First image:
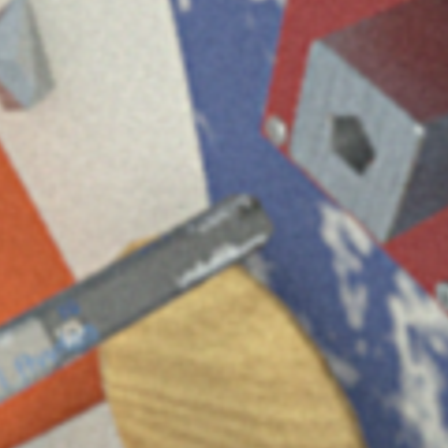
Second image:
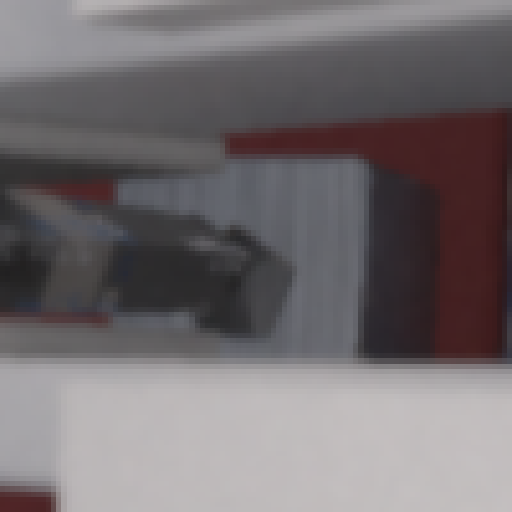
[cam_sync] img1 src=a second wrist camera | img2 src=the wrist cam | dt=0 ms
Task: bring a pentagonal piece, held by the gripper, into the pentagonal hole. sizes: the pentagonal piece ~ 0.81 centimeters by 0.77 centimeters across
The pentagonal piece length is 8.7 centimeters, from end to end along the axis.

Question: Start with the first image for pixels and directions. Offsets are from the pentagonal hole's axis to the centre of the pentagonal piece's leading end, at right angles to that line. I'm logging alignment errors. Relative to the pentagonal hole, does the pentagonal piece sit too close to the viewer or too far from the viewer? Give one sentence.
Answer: It sits too close to the viewer.
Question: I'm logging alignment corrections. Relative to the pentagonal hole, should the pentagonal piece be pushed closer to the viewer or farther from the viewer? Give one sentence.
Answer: It should be pushed farther from the viewer.
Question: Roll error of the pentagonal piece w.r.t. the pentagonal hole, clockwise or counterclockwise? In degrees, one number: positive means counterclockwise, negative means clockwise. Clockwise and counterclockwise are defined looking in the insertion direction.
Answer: 0.9
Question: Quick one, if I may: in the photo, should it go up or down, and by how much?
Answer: Up, 3 mm
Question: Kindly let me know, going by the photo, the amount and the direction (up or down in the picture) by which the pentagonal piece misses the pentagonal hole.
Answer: Down, 3 mm
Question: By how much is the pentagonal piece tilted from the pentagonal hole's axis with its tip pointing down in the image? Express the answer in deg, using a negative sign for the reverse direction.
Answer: -2.8
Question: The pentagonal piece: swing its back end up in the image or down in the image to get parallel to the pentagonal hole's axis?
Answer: up
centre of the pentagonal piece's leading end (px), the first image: (254, 217)
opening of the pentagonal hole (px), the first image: (349, 144)
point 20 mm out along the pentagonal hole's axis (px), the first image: (246, 197)
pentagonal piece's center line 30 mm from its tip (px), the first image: (71, 323)
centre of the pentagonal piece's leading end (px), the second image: (198, 270)
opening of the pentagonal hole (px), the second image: (233, 287)
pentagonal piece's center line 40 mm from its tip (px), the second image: (25, 259)
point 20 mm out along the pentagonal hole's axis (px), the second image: (159, 275)
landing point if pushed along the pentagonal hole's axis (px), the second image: (276, 283)
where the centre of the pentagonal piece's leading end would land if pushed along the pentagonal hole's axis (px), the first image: (367, 158)
